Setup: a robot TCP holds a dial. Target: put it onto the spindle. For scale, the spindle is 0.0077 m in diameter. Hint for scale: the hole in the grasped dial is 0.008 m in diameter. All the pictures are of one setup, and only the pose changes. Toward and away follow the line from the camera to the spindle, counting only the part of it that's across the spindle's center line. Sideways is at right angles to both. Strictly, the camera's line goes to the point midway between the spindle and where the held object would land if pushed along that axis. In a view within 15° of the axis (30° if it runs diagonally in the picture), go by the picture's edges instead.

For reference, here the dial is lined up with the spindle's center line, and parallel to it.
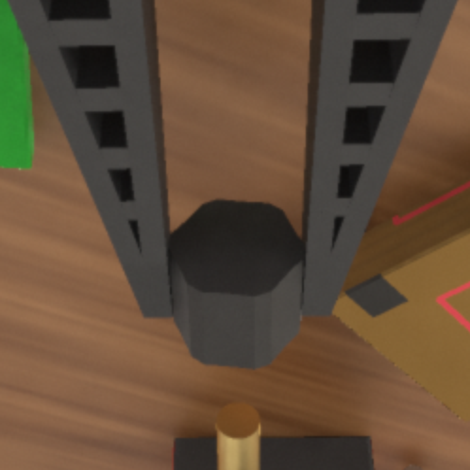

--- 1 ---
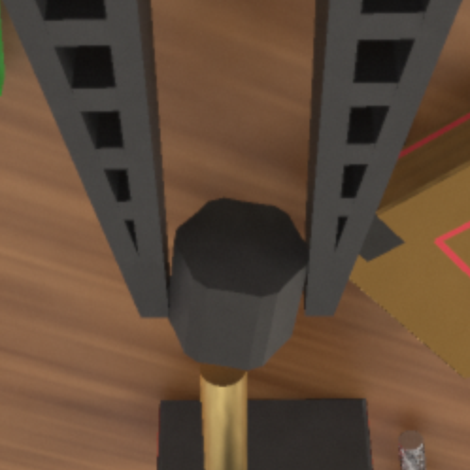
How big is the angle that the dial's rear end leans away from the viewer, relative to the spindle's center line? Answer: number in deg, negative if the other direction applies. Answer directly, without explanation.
0
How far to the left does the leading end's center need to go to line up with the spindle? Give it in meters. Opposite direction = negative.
0.001
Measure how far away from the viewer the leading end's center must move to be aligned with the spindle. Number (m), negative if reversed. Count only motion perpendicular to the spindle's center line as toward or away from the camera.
0.000
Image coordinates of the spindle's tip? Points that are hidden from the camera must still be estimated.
(222, 367)
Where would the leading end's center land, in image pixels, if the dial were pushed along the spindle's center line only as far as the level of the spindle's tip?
(230, 367)

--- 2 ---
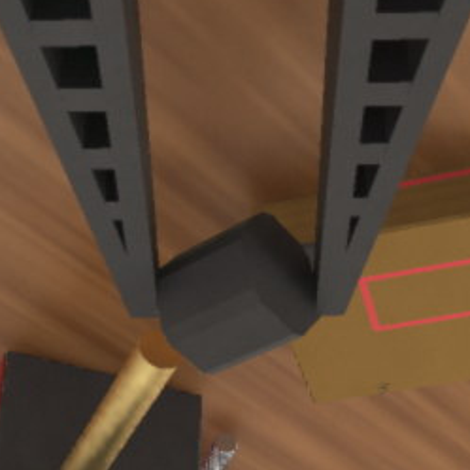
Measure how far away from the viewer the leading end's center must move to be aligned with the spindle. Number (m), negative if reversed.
0.003
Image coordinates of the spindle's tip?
(160, 349)
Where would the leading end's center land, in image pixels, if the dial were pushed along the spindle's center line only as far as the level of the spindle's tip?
(159, 365)

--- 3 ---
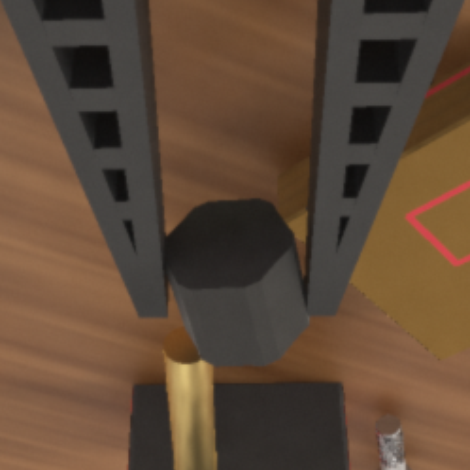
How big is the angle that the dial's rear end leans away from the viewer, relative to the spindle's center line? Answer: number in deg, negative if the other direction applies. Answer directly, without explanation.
4
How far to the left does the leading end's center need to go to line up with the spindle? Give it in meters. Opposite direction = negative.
0.010
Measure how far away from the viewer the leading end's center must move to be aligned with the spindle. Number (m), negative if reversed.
0.001
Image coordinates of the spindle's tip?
(187, 344)
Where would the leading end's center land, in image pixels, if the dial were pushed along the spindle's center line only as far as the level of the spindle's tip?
(247, 345)

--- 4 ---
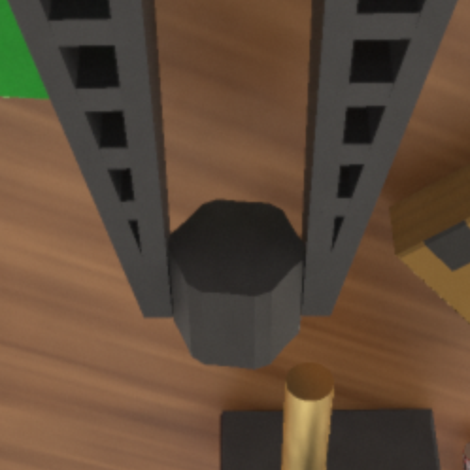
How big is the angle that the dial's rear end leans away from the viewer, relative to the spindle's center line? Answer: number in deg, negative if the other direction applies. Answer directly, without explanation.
0
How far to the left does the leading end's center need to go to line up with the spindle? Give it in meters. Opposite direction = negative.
-0.012
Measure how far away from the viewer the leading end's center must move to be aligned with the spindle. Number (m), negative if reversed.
-0.005
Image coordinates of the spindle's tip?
(309, 381)
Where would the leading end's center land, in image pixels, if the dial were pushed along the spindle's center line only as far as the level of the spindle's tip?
(237, 355)

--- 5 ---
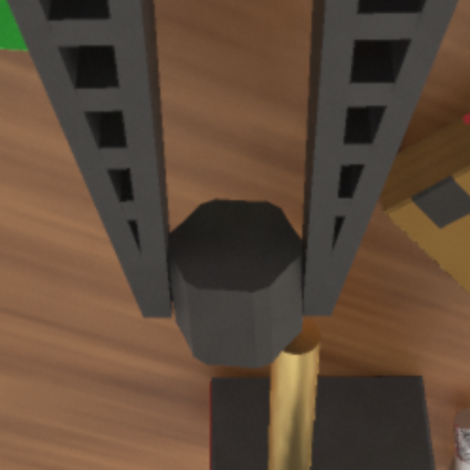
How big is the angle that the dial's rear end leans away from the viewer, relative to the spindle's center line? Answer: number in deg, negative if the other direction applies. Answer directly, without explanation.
2
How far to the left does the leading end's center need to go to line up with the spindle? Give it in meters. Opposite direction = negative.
-0.009
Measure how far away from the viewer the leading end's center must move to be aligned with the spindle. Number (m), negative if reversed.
0.001
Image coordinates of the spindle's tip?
(296, 335)
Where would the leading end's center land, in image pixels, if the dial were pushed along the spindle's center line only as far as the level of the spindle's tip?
(239, 337)

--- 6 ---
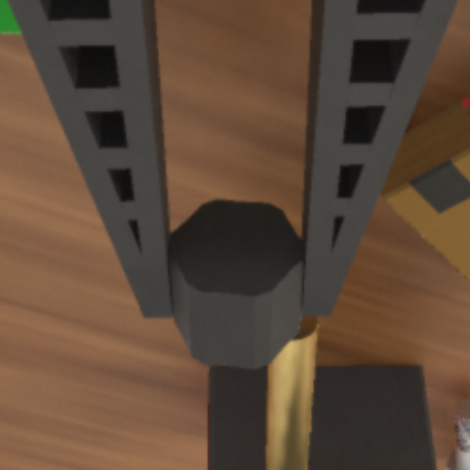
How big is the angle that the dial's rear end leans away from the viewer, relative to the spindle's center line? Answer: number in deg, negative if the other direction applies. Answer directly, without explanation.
0
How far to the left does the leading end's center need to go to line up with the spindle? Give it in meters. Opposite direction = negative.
-0.009
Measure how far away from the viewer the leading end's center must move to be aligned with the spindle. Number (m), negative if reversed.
0.001
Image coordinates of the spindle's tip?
(293, 321)
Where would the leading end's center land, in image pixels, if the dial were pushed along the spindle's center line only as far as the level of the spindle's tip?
(237, 326)
